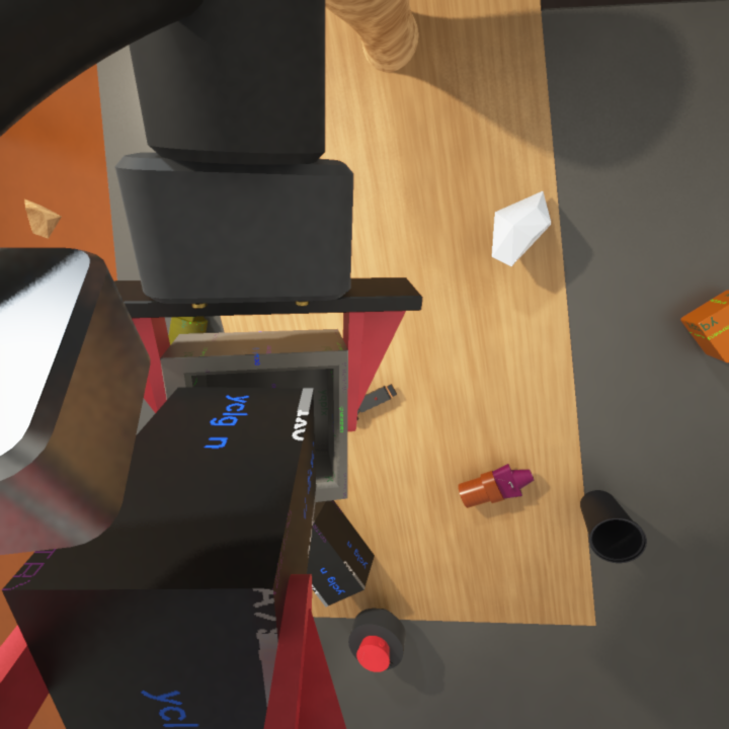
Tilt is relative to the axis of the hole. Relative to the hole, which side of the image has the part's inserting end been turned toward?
Right
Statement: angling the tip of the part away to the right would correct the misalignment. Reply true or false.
false
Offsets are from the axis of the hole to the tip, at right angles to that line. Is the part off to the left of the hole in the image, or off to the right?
It's off to the left.
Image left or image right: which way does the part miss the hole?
Image left
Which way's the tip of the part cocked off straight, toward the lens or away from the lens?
Toward
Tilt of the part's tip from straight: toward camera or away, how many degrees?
Toward, 4°
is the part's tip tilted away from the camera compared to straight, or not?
no
